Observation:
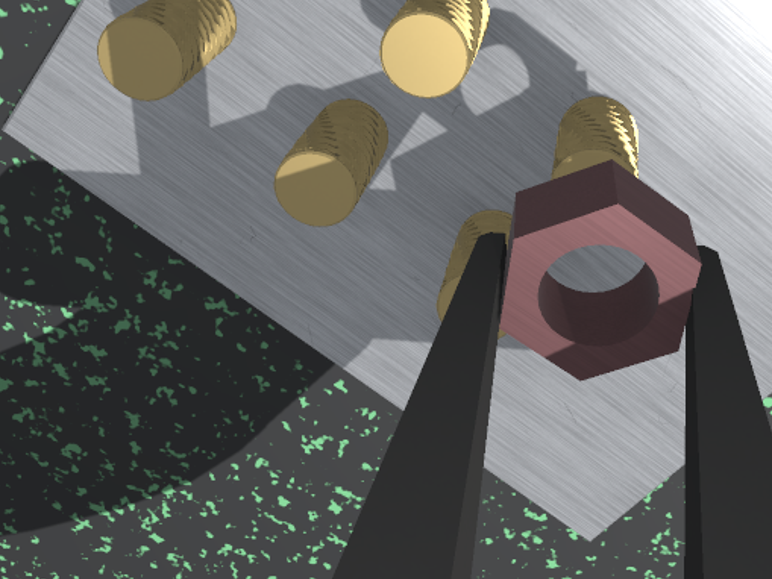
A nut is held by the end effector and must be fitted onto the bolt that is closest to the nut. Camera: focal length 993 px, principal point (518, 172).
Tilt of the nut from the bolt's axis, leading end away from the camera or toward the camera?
toward

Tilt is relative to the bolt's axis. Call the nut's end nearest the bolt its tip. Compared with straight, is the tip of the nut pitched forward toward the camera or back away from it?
The tip is pitched forward toward the camera.

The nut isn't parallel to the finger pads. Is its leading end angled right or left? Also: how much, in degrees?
left, 5 deg

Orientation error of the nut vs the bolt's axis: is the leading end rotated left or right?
left

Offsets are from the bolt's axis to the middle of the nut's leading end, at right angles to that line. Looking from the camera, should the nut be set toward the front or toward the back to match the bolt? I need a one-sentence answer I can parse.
It should be set toward the back.
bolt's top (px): (593, 190)
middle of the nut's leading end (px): (593, 245)
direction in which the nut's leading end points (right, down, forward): [0.02, -0.45, 0.89]
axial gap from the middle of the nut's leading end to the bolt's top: 26 mm
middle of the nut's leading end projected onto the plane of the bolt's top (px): (598, 172)
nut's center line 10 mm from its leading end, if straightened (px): (591, 280)
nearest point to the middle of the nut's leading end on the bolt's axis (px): (588, 266)
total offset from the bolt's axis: 4 mm
